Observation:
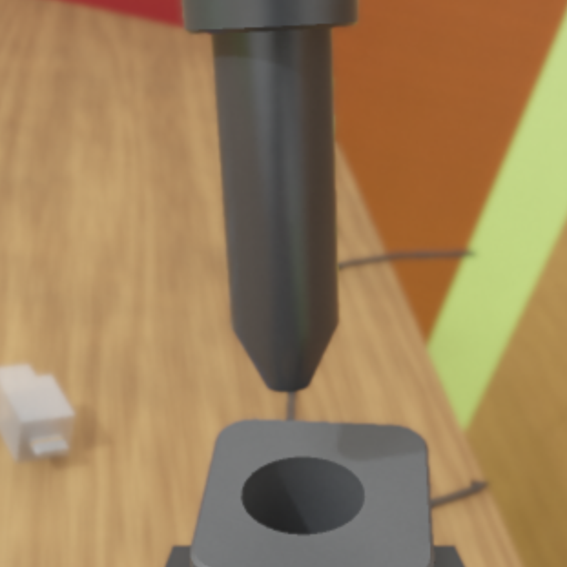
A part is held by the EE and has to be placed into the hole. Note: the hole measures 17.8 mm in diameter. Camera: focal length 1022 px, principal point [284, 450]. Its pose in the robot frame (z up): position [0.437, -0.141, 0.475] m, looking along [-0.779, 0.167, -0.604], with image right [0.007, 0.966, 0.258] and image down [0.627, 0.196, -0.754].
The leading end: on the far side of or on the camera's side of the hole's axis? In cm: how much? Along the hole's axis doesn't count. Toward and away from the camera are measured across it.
far side, 0.45 cm

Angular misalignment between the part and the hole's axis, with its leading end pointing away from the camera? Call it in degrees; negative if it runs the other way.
-13

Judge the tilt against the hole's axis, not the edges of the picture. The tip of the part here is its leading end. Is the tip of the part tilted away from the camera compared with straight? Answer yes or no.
no

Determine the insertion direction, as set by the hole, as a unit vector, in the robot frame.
[0.04, 0.27, -0.96]

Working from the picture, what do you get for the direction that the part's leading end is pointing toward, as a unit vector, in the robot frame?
[0.27, 0.29, -0.92]

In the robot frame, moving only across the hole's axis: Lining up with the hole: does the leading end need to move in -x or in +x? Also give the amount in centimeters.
+x, 0.46 cm

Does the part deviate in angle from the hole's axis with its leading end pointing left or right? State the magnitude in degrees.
right, 2°

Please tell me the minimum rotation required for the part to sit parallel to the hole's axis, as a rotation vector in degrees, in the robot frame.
[-2, 13, 3]
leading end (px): [288, 385]
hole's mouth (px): [302, 493]
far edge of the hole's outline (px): [302, 456]
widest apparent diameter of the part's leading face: 45 px
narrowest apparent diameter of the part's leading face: 15 px
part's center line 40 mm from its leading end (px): [273, 76]
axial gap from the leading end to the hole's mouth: 1.56 cm
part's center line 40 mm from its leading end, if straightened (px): [285, 90]
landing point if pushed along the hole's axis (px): [288, 474]
